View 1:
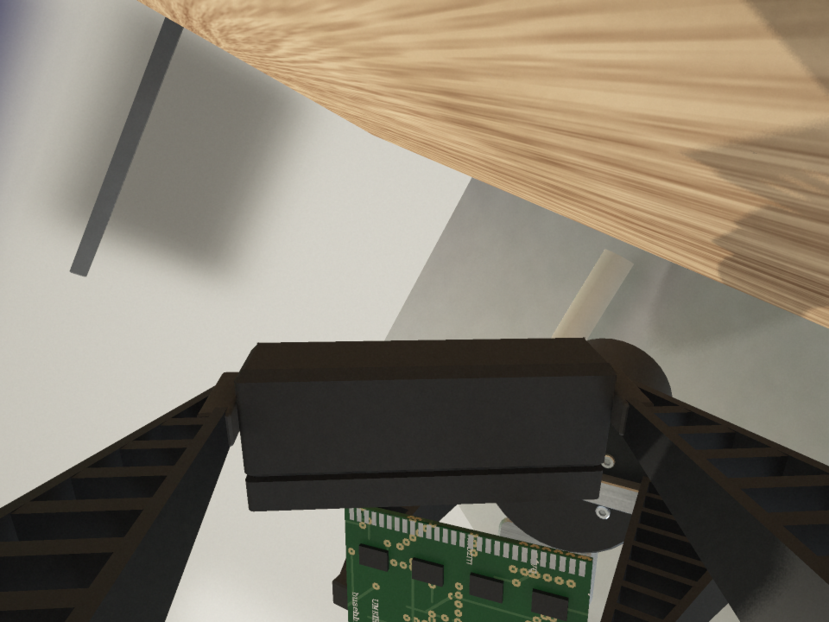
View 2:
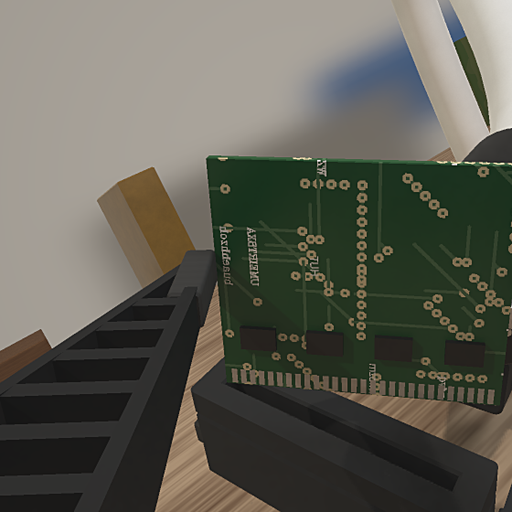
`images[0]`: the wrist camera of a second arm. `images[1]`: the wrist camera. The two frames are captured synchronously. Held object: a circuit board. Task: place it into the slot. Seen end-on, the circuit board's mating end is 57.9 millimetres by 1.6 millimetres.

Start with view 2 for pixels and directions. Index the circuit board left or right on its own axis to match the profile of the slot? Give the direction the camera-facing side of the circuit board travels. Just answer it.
left
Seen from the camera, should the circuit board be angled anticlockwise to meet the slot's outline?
No
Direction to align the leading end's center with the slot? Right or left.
left
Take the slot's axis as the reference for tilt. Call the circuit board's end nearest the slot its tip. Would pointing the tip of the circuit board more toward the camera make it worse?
Yes
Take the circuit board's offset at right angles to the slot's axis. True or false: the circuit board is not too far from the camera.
True
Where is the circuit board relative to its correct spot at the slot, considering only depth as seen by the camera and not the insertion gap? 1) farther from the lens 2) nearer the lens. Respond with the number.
2
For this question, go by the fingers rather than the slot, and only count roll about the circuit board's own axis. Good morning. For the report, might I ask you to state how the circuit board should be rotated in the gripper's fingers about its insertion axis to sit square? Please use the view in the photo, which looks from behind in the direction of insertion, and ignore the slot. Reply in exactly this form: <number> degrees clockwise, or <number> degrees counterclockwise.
10 degrees counterclockwise
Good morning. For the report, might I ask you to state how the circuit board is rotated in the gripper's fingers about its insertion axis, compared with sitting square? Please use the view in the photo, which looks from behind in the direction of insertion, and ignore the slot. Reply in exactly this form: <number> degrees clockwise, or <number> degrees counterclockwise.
10 degrees clockwise
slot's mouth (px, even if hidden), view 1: (424, 479)
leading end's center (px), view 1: (459, 528)
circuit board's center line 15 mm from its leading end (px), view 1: (457, 584)
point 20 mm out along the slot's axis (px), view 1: (423, 552)
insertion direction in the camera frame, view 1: [0.01, -0.94, -0.33]
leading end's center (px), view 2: (358, 391)
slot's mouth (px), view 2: (328, 423)
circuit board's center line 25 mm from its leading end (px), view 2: (359, 289)
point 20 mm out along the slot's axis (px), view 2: (321, 355)
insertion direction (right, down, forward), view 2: [0.08, 0.90, 0.42]
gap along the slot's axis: 12.5 mm
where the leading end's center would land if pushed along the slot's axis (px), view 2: (361, 433)
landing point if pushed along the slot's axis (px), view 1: (461, 482)
